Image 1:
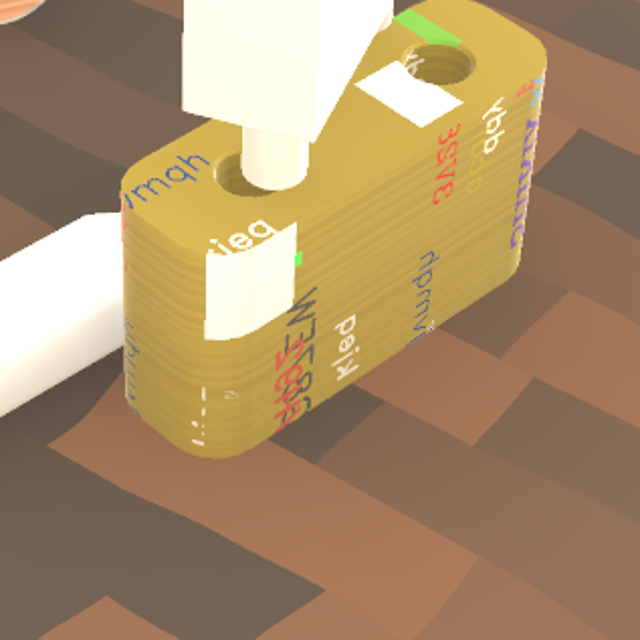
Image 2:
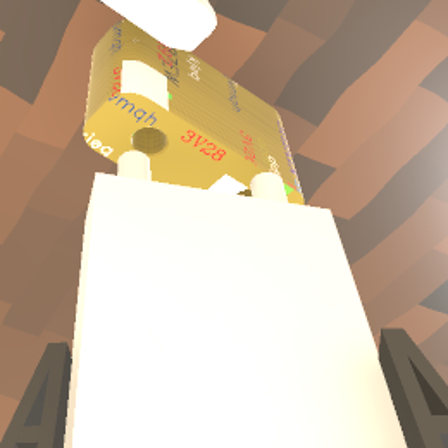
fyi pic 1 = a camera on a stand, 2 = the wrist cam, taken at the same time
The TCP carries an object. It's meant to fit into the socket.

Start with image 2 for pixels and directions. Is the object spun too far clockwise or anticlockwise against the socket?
anticlockwise
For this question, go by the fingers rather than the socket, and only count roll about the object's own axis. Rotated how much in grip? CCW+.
-18.5°
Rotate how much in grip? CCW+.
+18.5°
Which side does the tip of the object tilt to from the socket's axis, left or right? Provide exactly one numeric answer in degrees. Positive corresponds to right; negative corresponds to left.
0.0
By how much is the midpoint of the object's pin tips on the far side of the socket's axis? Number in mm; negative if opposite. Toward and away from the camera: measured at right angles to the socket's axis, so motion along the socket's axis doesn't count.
-3.6
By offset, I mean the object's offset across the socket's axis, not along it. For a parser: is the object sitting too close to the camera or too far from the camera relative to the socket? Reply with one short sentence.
It is too close to the camera.
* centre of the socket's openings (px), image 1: (347,115)
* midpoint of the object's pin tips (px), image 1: (319,93)
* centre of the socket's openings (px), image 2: (200,173)
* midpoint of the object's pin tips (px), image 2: (200,171)
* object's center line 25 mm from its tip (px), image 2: (209,256)
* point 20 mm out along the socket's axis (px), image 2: (207,237)
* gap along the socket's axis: 3.1 mm
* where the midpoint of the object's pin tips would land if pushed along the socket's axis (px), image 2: (199,162)
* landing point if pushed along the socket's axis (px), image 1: (318,113)
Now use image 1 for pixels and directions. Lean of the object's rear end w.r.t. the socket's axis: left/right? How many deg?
0.0 degrees
